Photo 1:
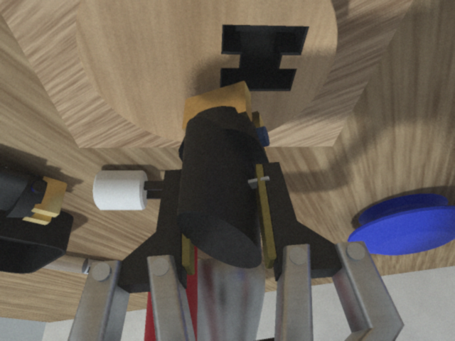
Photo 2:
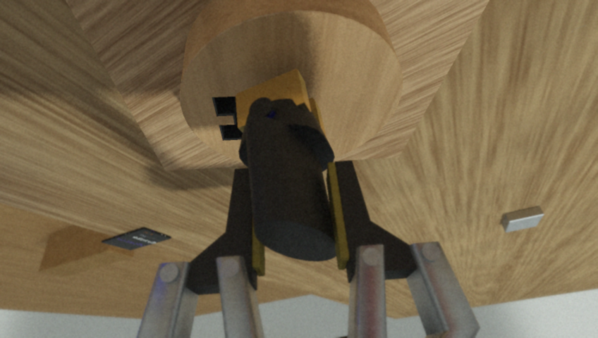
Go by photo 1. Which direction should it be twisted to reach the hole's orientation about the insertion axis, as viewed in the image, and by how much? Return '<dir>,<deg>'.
clockwise,25
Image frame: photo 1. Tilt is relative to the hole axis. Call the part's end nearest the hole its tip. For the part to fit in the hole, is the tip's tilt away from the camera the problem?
Yes
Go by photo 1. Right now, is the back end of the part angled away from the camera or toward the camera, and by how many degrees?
Toward the camera, 2 degrees
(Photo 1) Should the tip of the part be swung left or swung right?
It should be swung left.
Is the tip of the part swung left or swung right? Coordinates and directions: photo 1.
It's swung right.
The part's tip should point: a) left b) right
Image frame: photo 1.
a
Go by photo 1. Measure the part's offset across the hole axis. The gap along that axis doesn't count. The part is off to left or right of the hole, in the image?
Left
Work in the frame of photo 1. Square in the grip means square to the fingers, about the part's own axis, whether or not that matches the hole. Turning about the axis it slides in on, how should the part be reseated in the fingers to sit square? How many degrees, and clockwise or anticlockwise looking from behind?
20 degrees clockwise
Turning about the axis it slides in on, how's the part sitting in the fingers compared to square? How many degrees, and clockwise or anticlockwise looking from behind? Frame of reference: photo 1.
20 degrees anticlockwise
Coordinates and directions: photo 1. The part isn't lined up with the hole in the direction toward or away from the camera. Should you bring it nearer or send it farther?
Nearer
